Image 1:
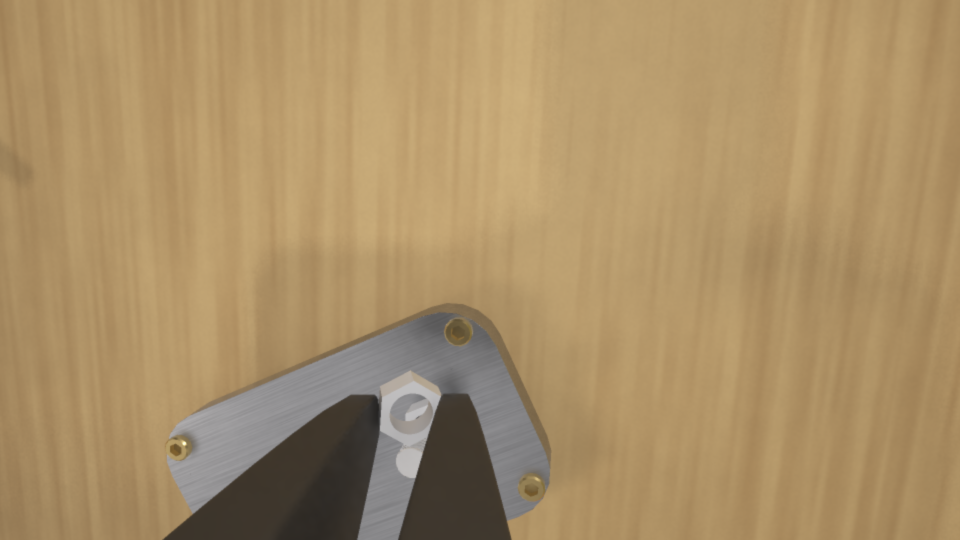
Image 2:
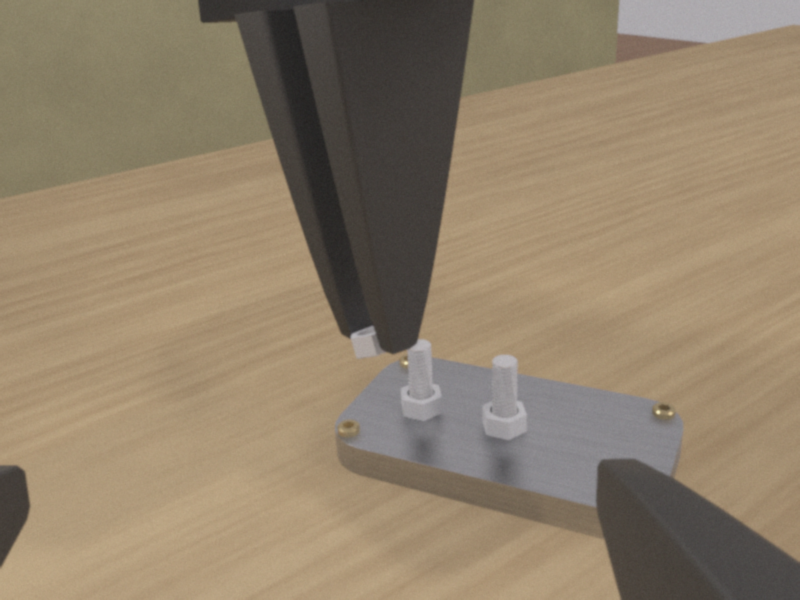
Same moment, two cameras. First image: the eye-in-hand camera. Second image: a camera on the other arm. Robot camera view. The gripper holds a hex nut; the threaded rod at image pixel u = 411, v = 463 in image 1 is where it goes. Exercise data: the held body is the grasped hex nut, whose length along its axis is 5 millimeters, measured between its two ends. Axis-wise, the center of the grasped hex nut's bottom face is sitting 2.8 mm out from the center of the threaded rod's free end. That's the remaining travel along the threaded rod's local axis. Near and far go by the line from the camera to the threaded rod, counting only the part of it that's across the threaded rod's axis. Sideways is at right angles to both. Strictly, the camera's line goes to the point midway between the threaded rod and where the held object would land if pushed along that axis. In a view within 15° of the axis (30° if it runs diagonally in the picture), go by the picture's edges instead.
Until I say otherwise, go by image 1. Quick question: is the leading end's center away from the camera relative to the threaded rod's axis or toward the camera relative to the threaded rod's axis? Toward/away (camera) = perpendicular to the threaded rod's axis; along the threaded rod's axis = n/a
toward
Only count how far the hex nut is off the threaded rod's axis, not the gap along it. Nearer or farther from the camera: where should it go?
farther
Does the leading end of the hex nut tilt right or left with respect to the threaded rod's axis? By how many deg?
left, 18.4 degrees
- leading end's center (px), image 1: (407, 401)
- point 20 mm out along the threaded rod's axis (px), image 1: (377, 529)
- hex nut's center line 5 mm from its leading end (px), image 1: (411, 413)
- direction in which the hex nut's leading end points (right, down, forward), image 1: [-0.22, -0.19, 0.96]
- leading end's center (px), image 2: (376, 351)
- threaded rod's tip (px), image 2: (419, 344)
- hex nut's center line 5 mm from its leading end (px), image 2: (371, 331)
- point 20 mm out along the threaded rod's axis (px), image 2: (416, 268)
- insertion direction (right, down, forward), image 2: [0.04, 0.90, 0.43]
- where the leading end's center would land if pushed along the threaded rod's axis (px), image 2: (377, 362)
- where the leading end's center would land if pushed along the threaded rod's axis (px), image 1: (412, 395)
